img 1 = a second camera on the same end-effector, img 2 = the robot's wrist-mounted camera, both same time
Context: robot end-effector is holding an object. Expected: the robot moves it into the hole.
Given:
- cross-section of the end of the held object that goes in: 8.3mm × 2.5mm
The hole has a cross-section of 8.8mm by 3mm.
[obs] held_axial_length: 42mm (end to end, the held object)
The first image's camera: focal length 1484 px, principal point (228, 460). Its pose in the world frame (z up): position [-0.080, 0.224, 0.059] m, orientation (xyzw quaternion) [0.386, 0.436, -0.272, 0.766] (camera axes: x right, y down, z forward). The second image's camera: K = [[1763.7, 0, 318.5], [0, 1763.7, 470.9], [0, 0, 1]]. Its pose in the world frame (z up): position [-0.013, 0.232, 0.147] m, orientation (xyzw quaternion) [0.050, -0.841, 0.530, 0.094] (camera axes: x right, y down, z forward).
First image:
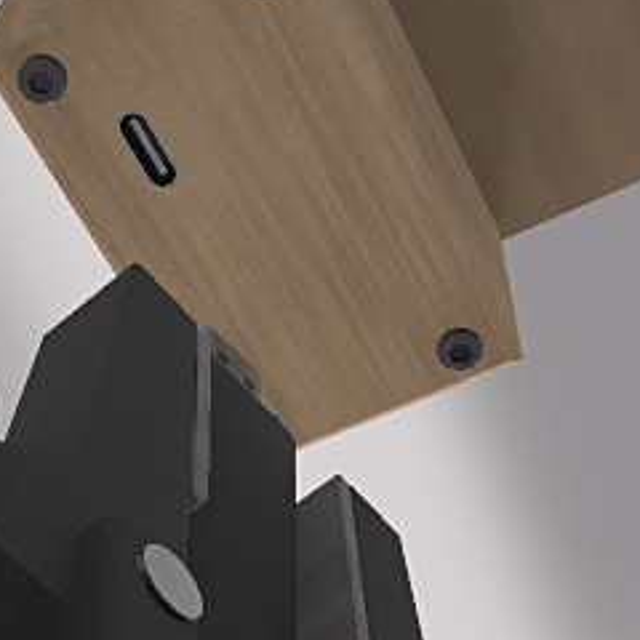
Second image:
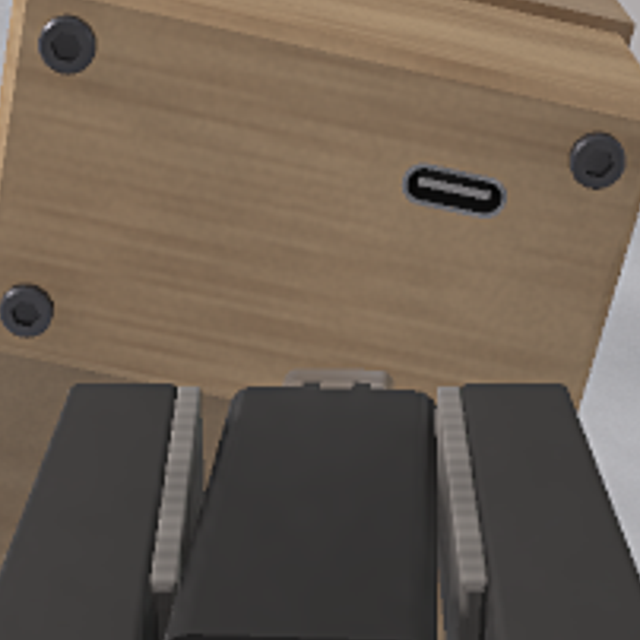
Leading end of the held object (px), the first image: (226, 357)
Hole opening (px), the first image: (148, 150)
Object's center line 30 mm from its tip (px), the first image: (210, 590)
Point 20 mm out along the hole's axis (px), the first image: (124, 236)
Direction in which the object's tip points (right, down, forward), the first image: [0.04, -0.61, 0.79]
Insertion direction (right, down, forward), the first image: [0.07, -0.57, 0.82]
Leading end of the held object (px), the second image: (339, 383)
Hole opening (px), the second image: (454, 191)
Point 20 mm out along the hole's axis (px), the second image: (468, 262)
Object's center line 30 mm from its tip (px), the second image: (312, 575)
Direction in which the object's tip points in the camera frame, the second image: [0.06, -0.42, 0.90]
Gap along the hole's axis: 34 mm
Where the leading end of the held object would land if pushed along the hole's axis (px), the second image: (339, 243)
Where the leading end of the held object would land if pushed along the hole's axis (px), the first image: (247, 193)
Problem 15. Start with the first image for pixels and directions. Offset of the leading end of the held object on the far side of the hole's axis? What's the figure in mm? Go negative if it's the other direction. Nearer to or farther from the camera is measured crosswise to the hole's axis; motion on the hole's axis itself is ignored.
+3
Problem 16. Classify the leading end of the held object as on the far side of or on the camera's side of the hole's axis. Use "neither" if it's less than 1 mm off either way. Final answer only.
Far side
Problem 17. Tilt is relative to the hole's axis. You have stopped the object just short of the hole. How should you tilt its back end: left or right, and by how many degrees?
Left, 2°
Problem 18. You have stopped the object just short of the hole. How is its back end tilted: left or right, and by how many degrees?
Right, 2°
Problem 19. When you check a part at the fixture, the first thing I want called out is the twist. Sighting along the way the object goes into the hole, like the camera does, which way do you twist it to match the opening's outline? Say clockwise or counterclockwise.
clockwise
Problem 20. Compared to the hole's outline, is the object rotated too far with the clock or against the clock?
against
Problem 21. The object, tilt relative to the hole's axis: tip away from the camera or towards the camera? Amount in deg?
Towards, 2°
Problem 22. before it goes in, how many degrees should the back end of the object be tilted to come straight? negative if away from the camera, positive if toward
+2°
